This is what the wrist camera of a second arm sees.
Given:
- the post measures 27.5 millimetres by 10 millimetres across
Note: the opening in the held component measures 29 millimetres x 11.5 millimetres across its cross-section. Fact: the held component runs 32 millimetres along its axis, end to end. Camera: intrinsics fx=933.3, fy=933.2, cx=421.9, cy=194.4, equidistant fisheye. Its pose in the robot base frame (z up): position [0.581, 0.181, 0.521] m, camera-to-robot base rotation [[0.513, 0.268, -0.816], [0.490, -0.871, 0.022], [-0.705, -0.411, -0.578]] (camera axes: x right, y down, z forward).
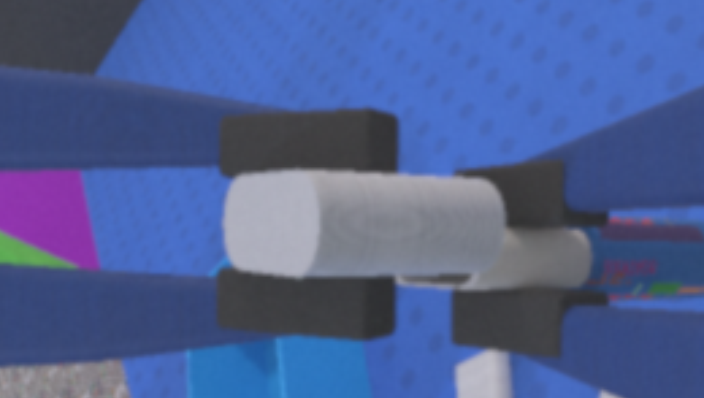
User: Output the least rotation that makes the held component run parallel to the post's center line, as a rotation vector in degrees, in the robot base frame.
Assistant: [0, -2, -1]

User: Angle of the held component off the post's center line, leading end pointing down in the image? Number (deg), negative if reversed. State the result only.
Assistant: -1

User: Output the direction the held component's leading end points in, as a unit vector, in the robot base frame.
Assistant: [-0.04, 0.39, -0.92]

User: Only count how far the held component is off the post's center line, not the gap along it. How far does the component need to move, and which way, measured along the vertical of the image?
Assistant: 5 mm toward the bottom

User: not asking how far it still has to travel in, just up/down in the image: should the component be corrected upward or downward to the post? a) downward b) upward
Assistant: a

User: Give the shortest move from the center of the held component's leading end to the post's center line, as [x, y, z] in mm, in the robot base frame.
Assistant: [-2.3, -5.7, -2.4]

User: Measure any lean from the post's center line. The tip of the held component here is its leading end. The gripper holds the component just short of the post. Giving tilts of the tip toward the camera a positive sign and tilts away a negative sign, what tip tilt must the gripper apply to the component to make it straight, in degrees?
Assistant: +2°

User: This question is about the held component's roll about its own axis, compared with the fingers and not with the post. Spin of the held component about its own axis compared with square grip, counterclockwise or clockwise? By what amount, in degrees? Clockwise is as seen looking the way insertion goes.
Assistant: 0°

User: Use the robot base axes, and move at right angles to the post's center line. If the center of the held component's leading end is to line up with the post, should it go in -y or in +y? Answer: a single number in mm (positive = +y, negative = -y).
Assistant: -6

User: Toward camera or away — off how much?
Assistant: 4 mm toward the camera.

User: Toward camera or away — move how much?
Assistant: 4 mm away from the camera.
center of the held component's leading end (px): [443, 225]
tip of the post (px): [432, 257]
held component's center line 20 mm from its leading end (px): [335, 223]
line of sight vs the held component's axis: 54°
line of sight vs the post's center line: 57°
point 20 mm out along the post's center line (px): [325, 255]

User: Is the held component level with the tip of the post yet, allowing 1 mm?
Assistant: yes
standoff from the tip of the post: 1 mm
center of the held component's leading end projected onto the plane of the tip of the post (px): [447, 225]
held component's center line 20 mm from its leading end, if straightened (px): [333, 221]
